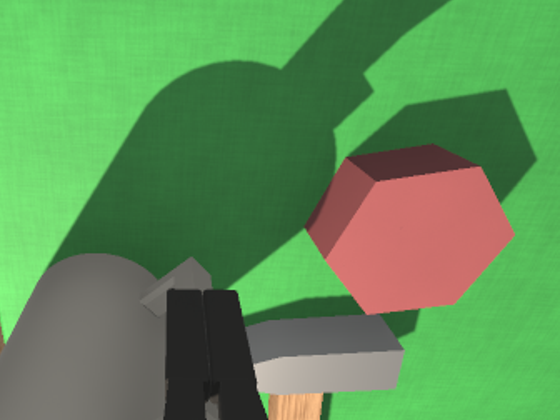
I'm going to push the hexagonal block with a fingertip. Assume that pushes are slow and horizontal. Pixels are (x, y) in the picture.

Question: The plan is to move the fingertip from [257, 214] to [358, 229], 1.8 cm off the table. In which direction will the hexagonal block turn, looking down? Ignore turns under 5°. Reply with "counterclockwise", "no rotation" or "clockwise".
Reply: no rotation
